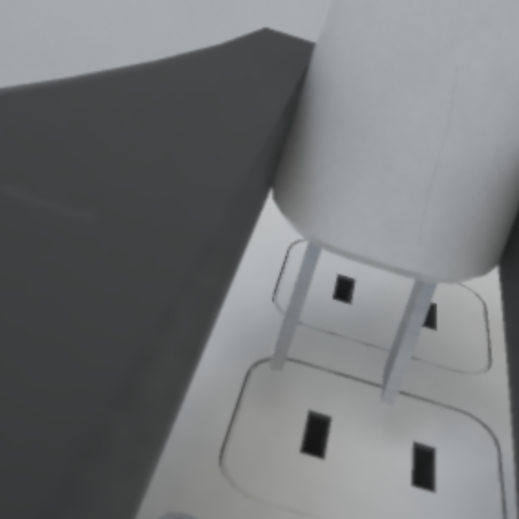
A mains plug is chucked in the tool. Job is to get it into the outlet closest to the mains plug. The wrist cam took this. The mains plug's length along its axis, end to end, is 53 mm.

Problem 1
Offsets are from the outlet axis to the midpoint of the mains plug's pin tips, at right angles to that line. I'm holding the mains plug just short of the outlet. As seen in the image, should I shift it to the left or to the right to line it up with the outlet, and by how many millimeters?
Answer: To the right, 6.7 mm
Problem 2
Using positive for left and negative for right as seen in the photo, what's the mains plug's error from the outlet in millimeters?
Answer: +6.7 mm
